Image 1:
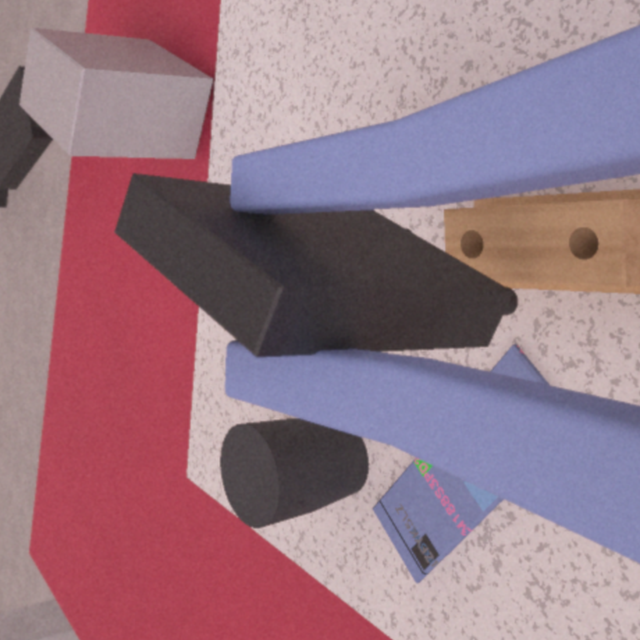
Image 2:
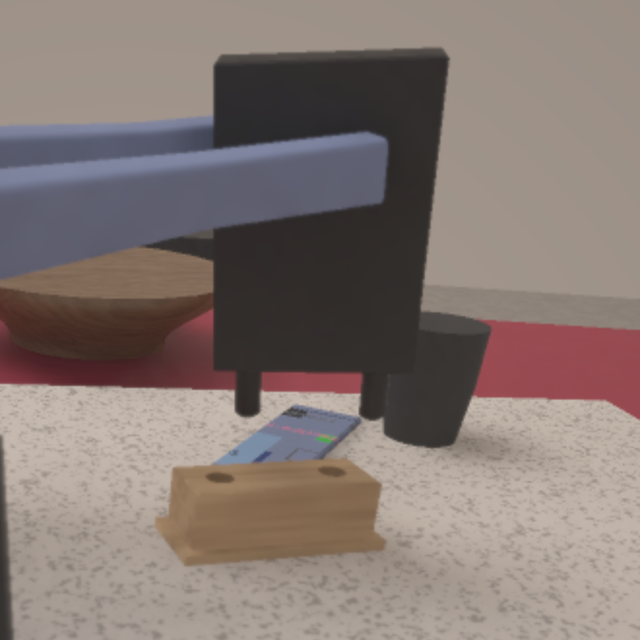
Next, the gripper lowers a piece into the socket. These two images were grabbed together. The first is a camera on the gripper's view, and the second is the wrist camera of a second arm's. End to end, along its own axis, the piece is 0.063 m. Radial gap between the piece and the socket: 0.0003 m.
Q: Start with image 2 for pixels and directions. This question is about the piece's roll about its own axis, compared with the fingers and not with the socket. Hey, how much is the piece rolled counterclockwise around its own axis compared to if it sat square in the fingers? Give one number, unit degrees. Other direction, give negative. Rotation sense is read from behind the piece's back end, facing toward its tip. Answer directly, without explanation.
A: -26

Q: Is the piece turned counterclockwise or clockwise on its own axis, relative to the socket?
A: clockwise

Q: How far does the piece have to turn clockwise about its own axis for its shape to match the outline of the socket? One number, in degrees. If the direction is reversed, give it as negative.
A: -26

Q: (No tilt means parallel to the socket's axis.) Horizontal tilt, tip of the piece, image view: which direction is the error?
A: Right

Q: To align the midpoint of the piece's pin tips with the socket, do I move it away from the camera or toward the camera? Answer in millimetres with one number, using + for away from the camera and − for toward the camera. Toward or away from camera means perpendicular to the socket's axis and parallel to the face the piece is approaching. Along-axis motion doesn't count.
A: -7

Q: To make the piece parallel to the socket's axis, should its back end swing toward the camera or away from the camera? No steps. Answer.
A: away
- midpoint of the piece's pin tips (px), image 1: [453, 269]
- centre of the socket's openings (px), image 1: [524, 244]
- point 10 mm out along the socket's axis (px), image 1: [486, 245]
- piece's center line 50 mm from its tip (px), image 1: [254, 259]
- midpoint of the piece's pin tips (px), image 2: [309, 415]
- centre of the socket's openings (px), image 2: [277, 474]
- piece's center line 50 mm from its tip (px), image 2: [324, 140]
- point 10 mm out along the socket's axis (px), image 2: [283, 425]
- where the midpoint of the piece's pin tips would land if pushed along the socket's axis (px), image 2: [301, 464]
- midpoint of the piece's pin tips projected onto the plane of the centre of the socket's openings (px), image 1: [492, 267]
